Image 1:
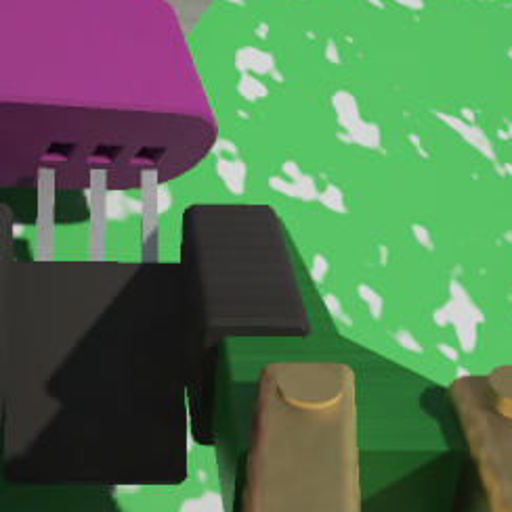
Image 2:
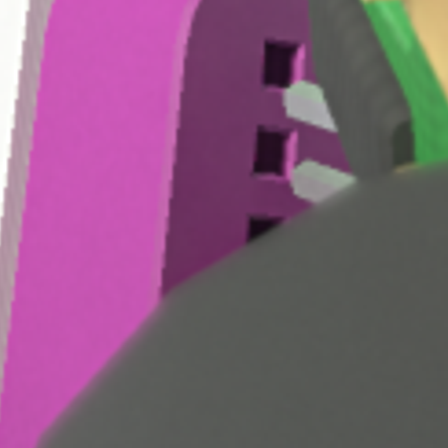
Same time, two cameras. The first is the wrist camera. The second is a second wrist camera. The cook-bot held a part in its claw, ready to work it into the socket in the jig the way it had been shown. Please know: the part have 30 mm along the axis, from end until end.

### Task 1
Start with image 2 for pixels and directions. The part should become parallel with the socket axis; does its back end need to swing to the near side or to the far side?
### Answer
near side

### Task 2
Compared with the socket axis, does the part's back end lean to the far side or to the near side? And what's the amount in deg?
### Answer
16° to the far side

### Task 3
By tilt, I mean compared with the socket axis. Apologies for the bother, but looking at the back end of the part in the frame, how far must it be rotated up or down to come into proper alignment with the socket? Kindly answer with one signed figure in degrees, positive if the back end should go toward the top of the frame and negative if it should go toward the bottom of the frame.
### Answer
+8°

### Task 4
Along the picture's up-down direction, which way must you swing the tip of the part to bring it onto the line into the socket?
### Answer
Downward

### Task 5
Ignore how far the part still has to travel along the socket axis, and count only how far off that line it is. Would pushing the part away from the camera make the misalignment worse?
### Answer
Yes

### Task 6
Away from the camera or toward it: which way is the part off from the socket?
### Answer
away

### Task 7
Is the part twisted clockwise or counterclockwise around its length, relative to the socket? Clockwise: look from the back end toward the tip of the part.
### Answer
counterclockwise

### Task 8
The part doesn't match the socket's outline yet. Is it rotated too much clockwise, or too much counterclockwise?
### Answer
It's rotated too much counterclockwise.

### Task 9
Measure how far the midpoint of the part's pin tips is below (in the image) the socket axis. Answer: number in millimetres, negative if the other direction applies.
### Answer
1.0

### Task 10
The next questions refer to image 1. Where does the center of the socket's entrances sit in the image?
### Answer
[105, 153]

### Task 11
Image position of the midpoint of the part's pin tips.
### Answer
[98, 172]

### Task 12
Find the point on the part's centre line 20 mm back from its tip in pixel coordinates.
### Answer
[96, 371]

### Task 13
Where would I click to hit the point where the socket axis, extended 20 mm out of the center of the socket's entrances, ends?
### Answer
[161, 333]

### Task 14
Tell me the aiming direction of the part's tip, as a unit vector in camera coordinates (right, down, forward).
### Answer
[0.00, -0.96, 0.29]

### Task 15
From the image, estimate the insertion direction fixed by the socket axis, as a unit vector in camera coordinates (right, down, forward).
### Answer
[-0.27, -0.86, 0.43]

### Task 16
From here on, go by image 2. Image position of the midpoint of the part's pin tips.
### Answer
[300, 176]

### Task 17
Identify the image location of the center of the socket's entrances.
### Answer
[274, 153]

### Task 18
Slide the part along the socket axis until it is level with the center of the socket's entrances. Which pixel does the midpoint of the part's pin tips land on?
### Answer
[281, 173]

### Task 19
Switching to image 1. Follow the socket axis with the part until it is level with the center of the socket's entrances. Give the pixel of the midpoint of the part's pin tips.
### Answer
[93, 156]
